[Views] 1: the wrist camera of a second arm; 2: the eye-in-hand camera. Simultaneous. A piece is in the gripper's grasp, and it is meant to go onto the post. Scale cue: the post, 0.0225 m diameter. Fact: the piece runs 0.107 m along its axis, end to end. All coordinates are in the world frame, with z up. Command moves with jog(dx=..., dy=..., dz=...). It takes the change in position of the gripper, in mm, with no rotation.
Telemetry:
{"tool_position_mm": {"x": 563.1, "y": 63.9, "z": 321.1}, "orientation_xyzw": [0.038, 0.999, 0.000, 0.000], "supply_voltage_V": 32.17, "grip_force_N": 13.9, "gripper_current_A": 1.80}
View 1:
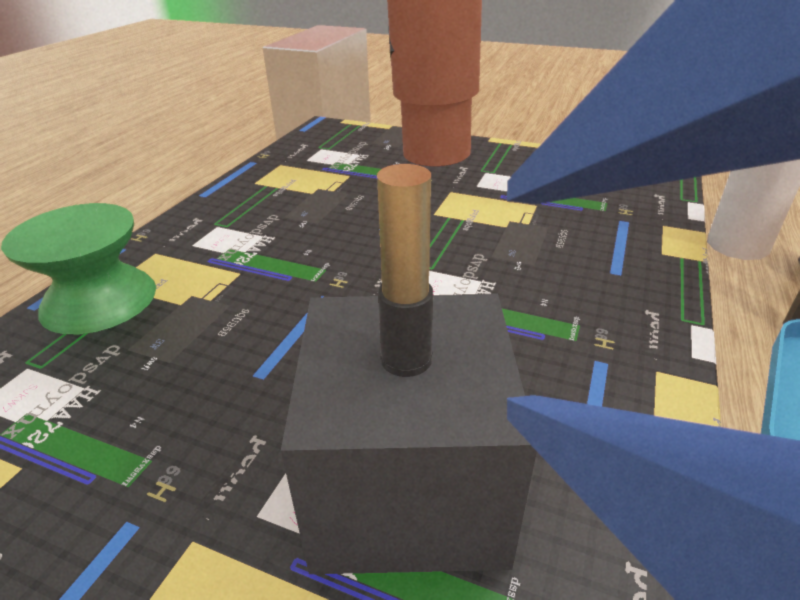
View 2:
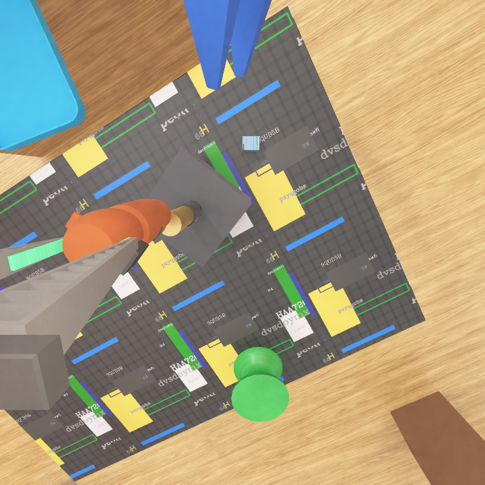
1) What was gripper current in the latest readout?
1.80 A
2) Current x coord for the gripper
563.1 mm
